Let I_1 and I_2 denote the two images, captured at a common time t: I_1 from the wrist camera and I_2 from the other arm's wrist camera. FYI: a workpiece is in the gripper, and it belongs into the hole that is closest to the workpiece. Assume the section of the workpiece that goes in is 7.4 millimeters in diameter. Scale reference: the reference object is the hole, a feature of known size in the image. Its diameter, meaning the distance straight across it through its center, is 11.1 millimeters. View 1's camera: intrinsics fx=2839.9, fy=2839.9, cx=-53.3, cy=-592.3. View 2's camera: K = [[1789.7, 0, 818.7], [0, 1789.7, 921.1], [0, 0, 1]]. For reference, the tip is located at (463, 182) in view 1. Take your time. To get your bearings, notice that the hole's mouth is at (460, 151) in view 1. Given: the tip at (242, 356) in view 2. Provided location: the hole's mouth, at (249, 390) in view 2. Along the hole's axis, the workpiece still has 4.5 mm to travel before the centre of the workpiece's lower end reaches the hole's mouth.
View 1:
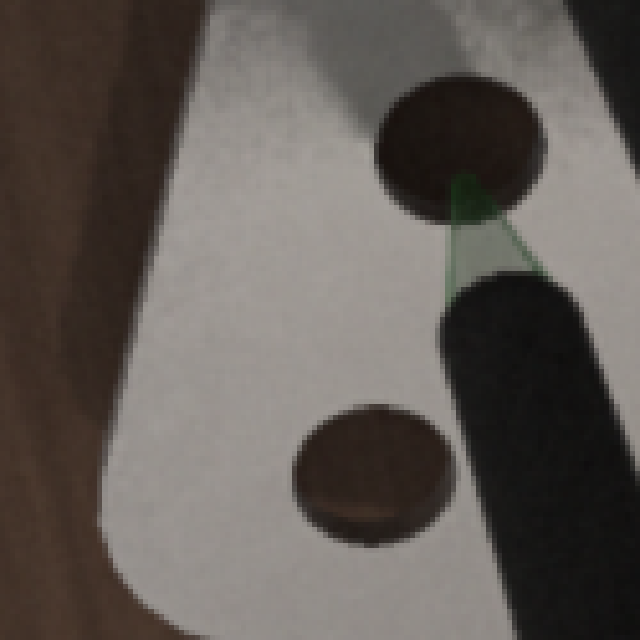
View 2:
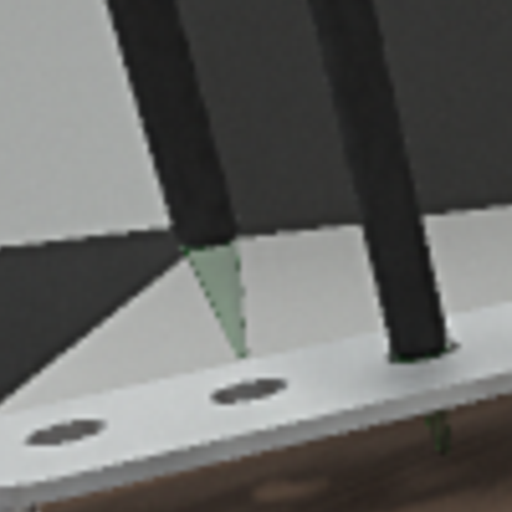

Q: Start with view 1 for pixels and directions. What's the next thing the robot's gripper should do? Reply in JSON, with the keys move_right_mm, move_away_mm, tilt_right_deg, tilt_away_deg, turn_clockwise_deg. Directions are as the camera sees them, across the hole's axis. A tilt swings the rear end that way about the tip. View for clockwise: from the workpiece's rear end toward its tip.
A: {"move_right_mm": 0.4, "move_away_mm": 0.7, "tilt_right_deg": 0, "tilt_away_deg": 0, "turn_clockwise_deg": 0}
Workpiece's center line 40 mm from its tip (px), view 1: (602, 627)
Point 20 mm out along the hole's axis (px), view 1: (519, 337)
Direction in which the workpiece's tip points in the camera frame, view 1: [0.01, -0.28, 0.96]
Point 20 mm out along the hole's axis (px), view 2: (206, 241)
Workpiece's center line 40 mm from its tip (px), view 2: (151, 37)
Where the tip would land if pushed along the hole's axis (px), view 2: (251, 389)
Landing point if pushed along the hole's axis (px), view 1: (451, 143)
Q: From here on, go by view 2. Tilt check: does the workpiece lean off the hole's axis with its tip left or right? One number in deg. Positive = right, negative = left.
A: 0
